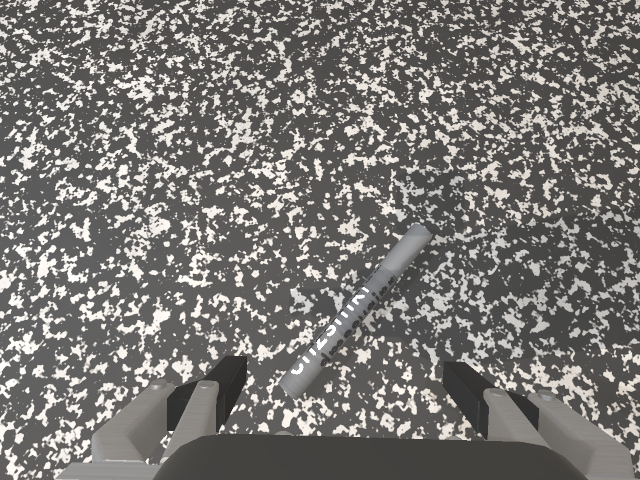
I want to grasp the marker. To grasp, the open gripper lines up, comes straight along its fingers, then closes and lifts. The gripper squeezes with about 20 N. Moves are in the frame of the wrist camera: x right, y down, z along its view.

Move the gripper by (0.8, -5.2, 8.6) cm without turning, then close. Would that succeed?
No

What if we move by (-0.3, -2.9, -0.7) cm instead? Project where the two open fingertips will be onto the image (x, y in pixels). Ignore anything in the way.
(234, 298) and (440, 303)

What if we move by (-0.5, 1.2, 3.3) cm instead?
(249, 369) and (409, 373)
